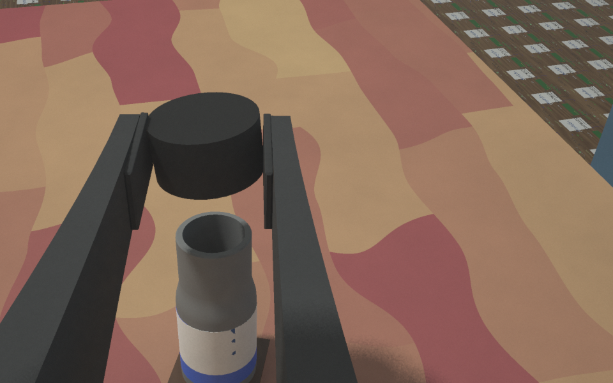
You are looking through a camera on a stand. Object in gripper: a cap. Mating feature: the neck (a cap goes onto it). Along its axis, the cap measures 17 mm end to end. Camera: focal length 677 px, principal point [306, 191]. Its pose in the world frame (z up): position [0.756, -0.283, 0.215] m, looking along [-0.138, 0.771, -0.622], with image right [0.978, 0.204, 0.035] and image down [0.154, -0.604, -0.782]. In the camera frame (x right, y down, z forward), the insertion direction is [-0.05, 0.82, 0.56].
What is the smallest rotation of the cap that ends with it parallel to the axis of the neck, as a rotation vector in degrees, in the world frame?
[0, 6, 0]
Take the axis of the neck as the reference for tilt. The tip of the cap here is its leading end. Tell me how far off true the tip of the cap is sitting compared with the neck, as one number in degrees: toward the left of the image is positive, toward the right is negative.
-5.4°
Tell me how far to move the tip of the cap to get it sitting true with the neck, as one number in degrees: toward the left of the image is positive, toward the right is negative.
5.4°
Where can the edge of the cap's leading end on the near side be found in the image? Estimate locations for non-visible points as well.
[212, 199]
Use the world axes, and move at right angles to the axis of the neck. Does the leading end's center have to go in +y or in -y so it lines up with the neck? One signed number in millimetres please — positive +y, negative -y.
9
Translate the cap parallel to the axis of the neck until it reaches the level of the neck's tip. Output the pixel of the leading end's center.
[214, 251]
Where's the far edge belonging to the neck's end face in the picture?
[213, 211]
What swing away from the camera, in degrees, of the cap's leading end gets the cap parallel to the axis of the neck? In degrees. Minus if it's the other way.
1.7
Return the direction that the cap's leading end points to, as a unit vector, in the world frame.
[0.10, -0.07, -0.99]
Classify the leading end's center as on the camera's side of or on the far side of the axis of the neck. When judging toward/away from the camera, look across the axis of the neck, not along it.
camera's side
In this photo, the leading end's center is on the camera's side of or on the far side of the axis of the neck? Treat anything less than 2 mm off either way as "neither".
camera's side
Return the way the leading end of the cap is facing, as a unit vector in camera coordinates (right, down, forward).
[0.05, 0.83, 0.55]
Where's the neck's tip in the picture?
[213, 233]
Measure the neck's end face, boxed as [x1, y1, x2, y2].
[177, 211, 250, 256]
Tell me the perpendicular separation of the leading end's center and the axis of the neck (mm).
10 mm
